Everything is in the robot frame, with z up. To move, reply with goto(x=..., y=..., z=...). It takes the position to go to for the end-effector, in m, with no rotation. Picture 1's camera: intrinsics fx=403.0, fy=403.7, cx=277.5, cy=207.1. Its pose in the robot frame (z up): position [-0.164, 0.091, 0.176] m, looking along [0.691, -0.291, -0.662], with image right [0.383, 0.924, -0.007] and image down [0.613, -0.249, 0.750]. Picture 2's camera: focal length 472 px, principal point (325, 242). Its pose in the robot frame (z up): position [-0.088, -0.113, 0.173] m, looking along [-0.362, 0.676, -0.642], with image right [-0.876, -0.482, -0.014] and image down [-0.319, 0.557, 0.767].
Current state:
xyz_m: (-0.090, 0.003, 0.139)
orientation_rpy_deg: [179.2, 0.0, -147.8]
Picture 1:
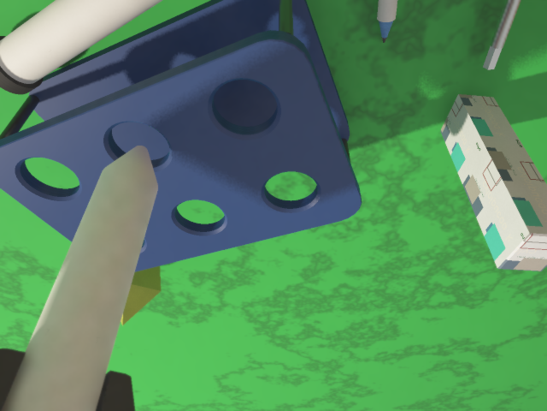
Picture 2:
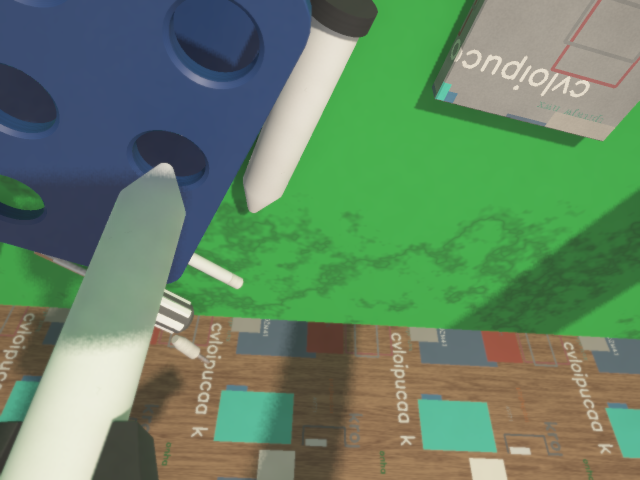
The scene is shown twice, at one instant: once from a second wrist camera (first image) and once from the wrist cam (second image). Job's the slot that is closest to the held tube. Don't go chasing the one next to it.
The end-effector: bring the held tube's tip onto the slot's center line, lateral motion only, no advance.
goto(x=-0.090, y=0.001, z=0.139)
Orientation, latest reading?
[179.2, 0.0, -147.8]
